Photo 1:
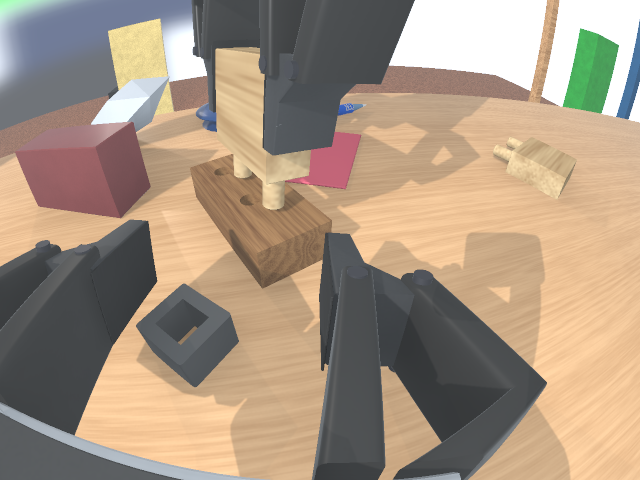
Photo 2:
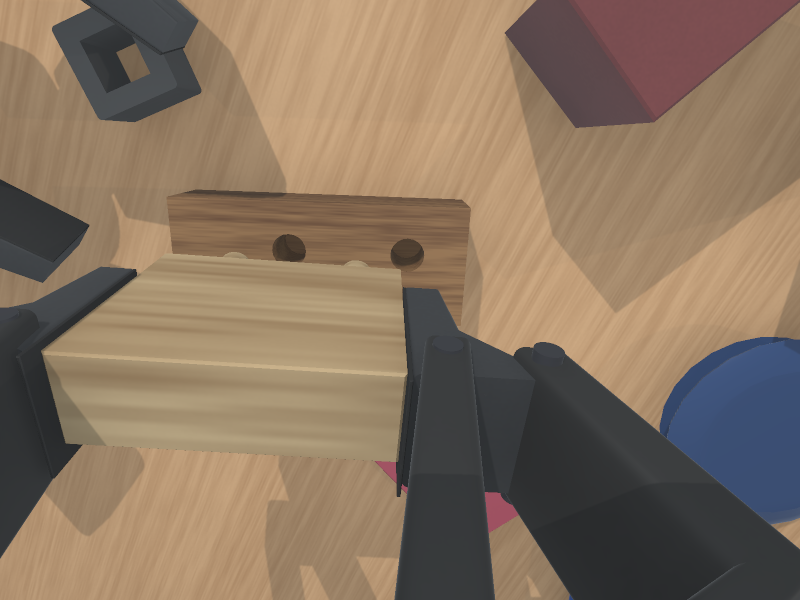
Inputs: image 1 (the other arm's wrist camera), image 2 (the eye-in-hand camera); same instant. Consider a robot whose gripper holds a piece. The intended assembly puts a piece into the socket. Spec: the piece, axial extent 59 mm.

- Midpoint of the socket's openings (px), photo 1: (235, 184)
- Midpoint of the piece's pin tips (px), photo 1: (256, 188)
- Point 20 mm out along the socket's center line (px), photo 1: (229, 145)
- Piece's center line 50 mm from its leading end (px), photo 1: (258, 72)
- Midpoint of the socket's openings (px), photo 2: (348, 253)
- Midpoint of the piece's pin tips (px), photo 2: (296, 270)
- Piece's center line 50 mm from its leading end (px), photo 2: (244, 378)
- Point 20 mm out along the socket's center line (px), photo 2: (339, 273)
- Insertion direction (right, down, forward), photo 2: [0.02, -0.30, 0.95]
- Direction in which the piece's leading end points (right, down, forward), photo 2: [0.00, -0.41, 0.91]
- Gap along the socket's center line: 2.4 mm
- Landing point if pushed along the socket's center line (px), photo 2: (298, 268)
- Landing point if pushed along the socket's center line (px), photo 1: (257, 193)
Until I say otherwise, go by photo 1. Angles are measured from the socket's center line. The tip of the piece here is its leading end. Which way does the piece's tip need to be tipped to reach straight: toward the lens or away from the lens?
Away from the lens, by 4°.
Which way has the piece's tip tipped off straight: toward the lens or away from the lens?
Toward the lens, by 4°.
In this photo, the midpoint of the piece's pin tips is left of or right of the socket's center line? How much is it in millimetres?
Right, 9.3 mm
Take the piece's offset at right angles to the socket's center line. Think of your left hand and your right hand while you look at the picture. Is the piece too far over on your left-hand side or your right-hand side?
It's too far over on the right-hand side.
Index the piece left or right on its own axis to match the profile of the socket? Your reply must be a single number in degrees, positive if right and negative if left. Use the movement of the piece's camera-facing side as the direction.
2
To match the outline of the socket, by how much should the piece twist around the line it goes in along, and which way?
Anticlockwise, 2°.
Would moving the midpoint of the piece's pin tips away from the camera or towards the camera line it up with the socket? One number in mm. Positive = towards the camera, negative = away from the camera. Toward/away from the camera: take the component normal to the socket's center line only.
-10.7
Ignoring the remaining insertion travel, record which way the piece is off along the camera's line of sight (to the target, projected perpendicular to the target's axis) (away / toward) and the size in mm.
Toward, 10.7 mm
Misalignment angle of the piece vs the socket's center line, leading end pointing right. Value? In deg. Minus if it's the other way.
-5
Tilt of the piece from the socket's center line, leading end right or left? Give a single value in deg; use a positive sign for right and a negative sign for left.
-5
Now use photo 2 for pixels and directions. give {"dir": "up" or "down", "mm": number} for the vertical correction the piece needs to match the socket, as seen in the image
{"dir": "up", "mm": 4.3}
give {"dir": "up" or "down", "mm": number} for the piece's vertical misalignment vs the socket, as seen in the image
{"dir": "down", "mm": 4.3}
